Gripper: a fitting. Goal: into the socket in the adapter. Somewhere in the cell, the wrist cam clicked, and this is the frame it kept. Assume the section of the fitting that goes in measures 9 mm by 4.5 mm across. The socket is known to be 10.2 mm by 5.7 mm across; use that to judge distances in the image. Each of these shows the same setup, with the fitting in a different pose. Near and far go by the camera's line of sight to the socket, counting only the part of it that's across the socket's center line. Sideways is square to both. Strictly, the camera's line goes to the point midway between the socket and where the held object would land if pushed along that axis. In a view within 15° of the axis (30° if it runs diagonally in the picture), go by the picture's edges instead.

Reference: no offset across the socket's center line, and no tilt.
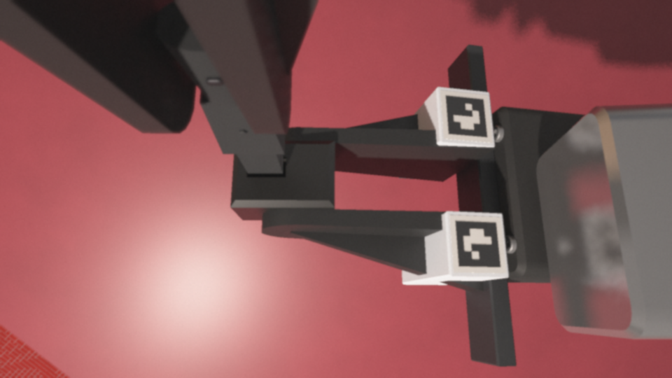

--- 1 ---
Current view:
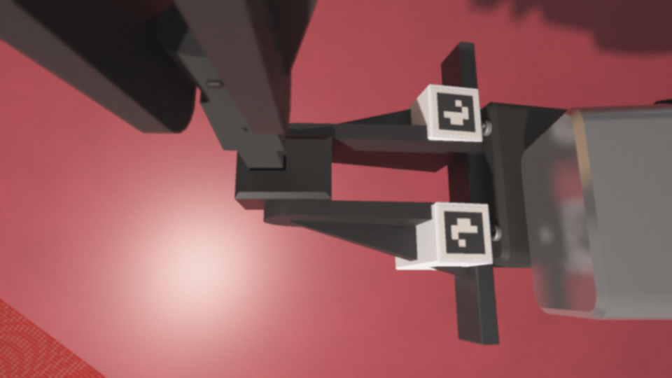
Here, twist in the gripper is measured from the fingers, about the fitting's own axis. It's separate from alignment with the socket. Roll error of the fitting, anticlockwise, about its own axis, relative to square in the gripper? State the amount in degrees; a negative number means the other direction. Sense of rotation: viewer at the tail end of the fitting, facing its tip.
0.0
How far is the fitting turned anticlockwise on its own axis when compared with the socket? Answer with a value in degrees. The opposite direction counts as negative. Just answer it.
0.0
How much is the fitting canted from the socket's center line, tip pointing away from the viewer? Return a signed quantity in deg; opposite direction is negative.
0.0
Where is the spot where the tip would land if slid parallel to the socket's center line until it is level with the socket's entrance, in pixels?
[270, 169]

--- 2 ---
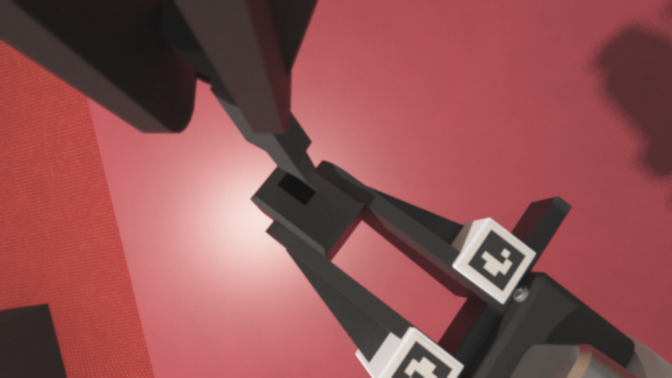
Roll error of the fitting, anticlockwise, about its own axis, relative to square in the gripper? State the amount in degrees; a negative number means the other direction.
-31.0
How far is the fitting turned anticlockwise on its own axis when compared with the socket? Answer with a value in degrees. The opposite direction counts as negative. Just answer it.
6.4
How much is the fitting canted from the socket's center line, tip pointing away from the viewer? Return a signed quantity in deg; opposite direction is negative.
-3.0
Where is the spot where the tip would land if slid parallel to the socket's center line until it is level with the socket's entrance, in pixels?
[302, 179]

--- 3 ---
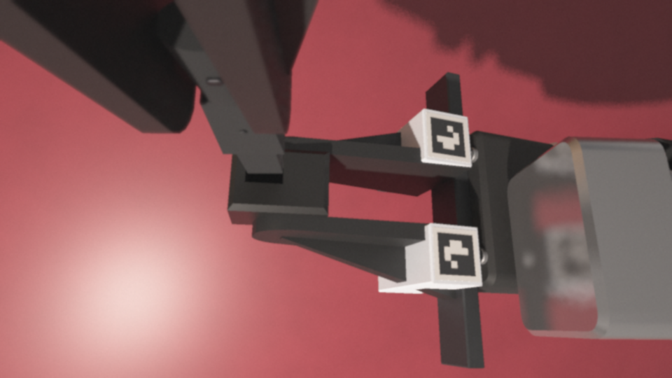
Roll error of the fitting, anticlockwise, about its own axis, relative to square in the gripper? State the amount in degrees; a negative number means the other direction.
0.0
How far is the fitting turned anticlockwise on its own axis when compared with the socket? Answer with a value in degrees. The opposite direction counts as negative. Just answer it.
0.9
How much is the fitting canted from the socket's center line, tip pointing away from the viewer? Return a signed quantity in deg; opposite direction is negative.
1.2
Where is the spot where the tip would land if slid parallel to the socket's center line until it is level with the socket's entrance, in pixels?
[265, 172]

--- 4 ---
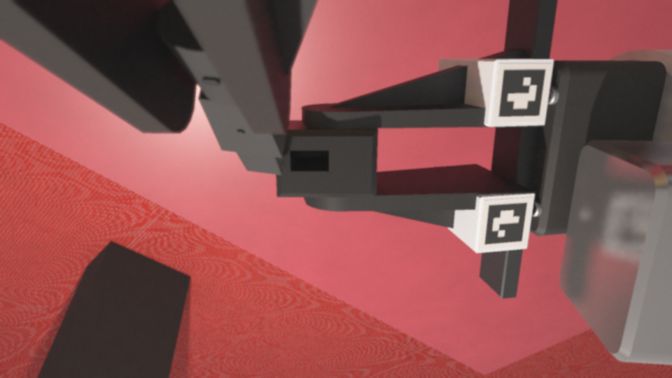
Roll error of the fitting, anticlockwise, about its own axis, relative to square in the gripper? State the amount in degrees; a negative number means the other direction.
-7.3
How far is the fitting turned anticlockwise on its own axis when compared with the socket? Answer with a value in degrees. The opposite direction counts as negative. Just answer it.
-7.3
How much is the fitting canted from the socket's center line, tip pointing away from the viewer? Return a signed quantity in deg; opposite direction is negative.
30.5
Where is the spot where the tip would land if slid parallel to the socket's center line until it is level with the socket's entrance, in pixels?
[266, 164]
